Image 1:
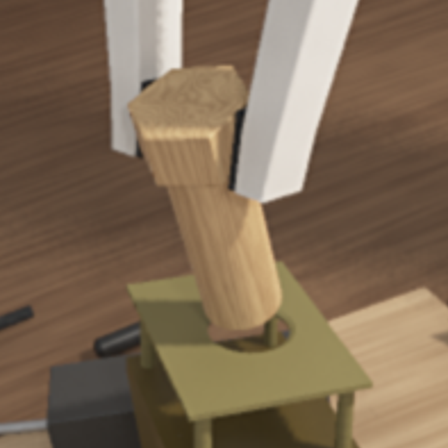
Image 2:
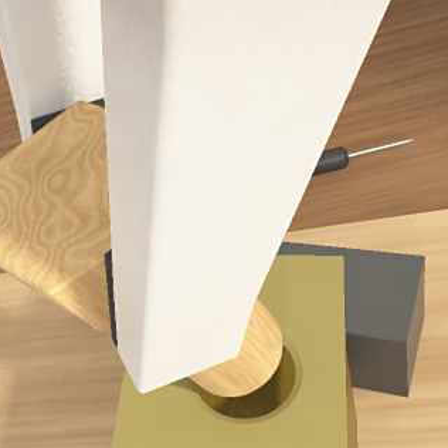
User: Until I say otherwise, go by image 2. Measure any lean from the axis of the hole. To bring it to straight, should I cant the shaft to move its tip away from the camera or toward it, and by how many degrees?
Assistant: Tip toward the camera, 9°
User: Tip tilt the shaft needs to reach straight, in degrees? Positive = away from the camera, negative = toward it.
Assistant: -9°
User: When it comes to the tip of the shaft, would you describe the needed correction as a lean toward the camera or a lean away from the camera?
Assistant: Toward
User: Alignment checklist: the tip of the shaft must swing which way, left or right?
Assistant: left
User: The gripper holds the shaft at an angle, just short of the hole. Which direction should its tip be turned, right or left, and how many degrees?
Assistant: Left, 17 degrees
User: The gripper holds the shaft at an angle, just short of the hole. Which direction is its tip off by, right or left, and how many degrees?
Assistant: Right, 17 degrees
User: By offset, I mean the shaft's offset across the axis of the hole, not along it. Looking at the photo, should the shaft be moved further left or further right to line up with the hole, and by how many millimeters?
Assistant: Further right, 1.3 mm
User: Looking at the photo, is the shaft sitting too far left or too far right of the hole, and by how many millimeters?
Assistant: Too far left, 1.3 mm
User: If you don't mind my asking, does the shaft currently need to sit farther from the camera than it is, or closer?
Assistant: closer
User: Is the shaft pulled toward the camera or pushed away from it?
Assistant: pushed
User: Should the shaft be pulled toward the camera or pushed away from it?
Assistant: pulled
